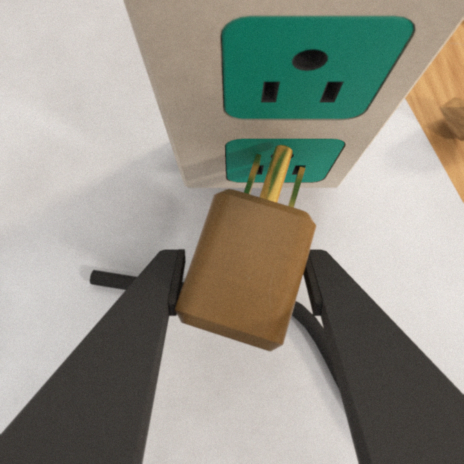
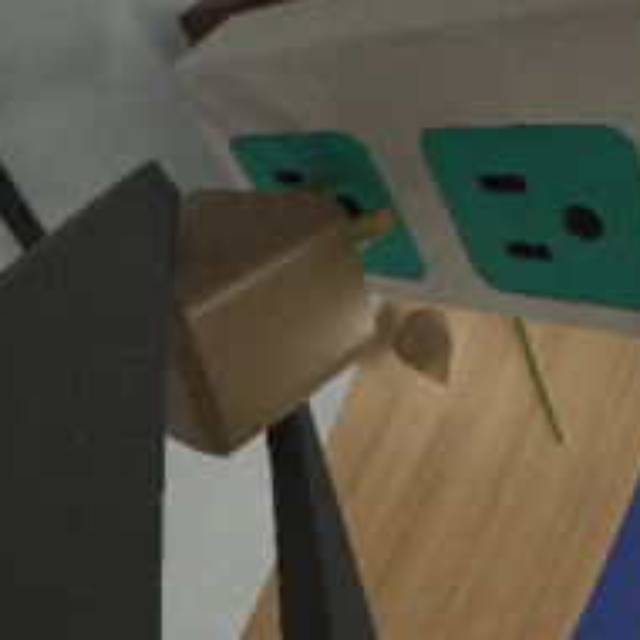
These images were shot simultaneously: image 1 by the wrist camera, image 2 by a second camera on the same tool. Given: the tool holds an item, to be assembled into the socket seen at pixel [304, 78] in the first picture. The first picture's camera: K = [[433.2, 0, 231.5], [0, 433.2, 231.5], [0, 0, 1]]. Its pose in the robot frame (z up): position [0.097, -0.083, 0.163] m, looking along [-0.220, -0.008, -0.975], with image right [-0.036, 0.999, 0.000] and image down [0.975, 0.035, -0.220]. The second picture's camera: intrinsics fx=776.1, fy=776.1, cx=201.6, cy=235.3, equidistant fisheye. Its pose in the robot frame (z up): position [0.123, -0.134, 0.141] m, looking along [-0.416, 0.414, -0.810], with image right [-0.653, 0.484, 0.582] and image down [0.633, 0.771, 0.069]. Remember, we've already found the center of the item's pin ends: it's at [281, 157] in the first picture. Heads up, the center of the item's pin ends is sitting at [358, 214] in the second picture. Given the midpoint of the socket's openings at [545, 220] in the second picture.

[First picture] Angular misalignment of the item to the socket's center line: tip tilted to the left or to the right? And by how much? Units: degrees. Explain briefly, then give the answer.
Tip at [281, 157]
30 mm back along its center line: [249, 260]
If it were straight, that would be at [284, 266]
The difference has a component of 34.6 px to the left
At about 3.88 px/mm, that's 34.6 / 3.88 = 8.9 mm
Its rear end leans asin(8.9 / 30) = 17° that way, so its tip points to the right
Final answer: 17° right

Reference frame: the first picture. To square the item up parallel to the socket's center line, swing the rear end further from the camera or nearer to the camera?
further

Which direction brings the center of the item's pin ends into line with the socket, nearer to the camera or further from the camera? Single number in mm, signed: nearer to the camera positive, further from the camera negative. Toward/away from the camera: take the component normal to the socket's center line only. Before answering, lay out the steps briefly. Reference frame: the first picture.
The first picture: tip at [281, 157], socket at [304, 78]
The second picture: tip at [358, 214], socket at [545, 220]
Let g be the gap along the axis, d the offset away from the first picture's camera, and s the offset to the right in the first picture
s ≈ -5.7 mm
In the first picture it looks 19.6 mm out along the axis: 0.85 g + 0.53 d + 0.02 s = 19.6
In the second picture it looks -27.1 mm across the axis (right is positive): -0.67 d + 0.74 s = -27.1
Solving: g = 1.9 mm, d = 34.2 mm
Final answer: 34.2
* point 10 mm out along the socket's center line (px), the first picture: [306, 125]
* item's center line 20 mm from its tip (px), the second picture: [275, 265]
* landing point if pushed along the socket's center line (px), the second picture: [365, 206]
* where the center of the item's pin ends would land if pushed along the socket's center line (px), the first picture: [281, 149]
